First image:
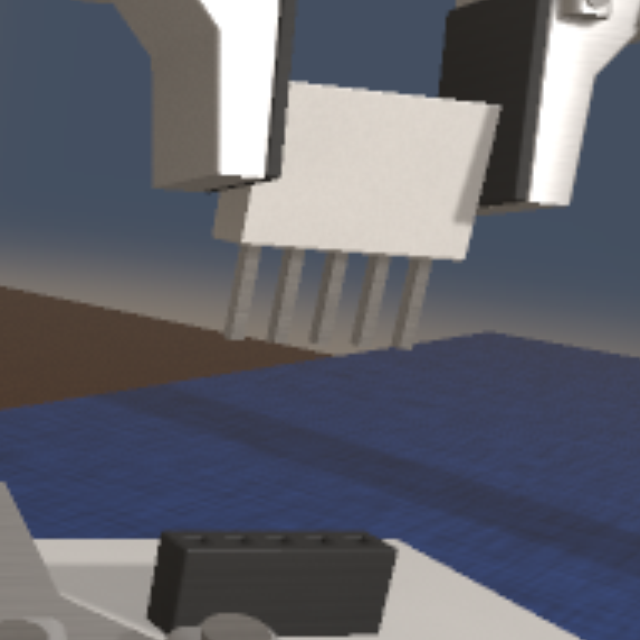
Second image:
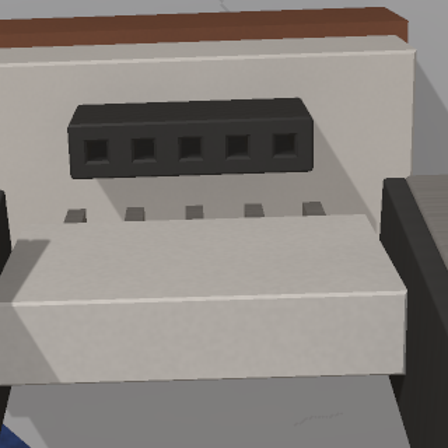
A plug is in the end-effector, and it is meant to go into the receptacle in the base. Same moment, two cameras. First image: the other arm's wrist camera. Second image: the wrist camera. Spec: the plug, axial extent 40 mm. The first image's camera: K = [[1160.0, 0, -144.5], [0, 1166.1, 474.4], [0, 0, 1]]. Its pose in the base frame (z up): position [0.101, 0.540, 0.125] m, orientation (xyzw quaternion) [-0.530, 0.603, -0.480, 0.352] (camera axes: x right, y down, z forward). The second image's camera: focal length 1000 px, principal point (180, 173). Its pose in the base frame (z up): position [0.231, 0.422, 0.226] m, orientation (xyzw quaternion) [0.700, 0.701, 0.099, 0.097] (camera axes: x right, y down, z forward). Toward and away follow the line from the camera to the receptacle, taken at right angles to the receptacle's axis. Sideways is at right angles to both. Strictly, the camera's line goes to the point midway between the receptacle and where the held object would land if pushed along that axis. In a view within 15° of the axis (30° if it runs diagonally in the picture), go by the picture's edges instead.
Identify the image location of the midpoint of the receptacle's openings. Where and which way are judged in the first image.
(280, 539)

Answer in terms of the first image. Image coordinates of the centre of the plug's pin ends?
(318, 343)

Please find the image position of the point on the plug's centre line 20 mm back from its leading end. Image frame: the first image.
(344, 221)

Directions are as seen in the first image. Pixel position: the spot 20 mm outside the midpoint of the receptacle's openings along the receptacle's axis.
(302, 428)

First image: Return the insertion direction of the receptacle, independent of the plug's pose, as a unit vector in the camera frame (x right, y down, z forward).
[-0.08, 0.95, 0.29]

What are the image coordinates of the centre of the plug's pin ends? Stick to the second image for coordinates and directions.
(194, 213)

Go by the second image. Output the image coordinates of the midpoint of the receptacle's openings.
(191, 148)

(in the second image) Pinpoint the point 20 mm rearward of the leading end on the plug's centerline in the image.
(196, 267)

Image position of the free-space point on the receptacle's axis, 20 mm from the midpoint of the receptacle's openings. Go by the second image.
(192, 182)

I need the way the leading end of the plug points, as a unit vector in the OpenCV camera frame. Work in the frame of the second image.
[0.00, -0.27, 0.96]

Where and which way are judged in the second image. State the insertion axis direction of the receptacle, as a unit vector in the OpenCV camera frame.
[0.00, -0.27, 0.96]

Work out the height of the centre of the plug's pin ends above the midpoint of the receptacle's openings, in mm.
35

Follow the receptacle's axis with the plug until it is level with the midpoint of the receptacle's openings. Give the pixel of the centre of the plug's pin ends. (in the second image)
(191, 150)

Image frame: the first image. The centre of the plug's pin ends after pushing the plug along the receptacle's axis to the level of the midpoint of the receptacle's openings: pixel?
(279, 538)

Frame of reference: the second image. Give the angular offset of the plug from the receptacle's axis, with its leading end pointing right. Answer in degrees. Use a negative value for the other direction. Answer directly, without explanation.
0

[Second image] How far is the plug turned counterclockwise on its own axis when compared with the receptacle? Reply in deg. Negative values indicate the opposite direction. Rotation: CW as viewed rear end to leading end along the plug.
0

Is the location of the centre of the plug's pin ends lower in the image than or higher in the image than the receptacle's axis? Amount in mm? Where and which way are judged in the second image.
0 mm

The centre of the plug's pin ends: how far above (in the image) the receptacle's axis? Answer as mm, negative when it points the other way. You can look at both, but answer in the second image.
0
